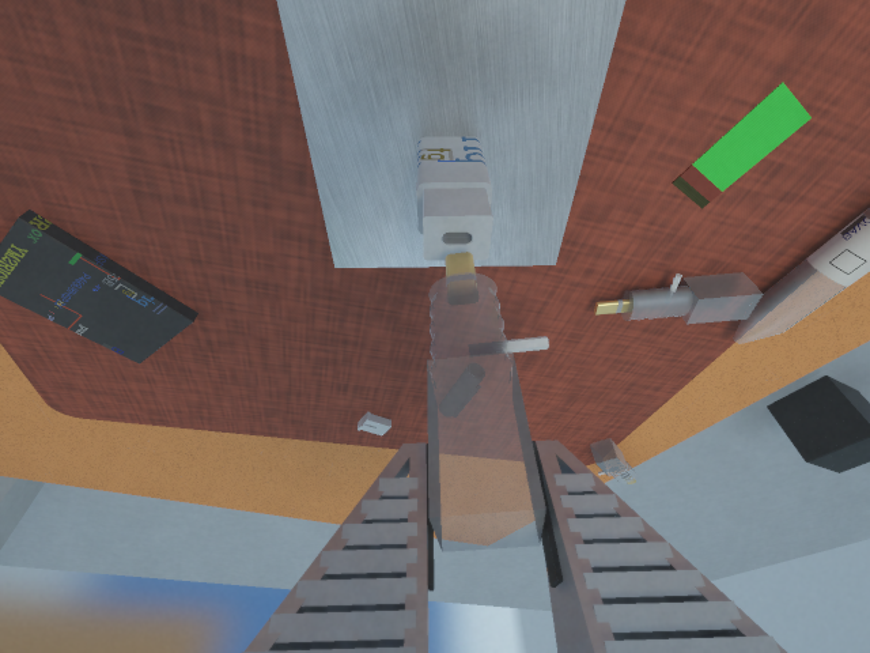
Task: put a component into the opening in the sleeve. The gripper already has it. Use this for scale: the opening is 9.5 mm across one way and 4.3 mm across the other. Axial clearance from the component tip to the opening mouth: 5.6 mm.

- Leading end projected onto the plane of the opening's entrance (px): (457, 247)
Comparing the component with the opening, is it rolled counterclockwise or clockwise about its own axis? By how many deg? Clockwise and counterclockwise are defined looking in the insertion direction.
Counterclockwise, 7.6 deg
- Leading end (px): (458, 257)
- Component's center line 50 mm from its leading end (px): (473, 388)
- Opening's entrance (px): (457, 239)
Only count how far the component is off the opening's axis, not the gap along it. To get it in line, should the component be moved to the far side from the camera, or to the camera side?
To the camera side, 3.1 mm.
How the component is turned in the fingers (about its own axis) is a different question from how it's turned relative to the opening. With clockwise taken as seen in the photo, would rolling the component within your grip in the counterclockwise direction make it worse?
Yes
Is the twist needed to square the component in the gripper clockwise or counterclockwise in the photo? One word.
clockwise
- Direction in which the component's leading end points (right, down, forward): [-0.02, -0.71, 0.70]
